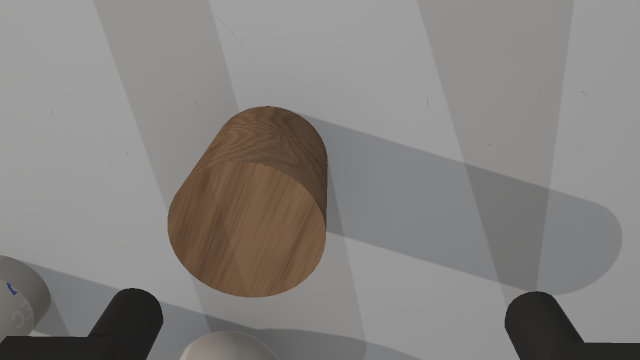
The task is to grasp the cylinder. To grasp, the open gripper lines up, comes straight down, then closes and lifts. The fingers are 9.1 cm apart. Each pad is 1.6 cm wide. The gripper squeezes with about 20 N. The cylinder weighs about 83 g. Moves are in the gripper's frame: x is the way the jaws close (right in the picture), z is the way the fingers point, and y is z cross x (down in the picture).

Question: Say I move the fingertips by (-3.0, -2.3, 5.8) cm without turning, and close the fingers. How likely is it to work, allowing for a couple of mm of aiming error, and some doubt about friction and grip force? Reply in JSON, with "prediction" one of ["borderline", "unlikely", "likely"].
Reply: {"prediction": "borderline"}

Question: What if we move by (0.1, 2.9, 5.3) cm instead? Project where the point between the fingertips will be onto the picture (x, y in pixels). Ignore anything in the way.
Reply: (333, 278)

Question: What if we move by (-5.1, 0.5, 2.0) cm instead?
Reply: (170, 280)

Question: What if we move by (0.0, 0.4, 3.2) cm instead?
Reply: (332, 254)

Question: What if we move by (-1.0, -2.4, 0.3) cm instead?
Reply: (294, 229)

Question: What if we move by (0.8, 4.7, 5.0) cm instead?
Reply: (351, 317)

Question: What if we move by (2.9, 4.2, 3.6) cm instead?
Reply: (409, 334)
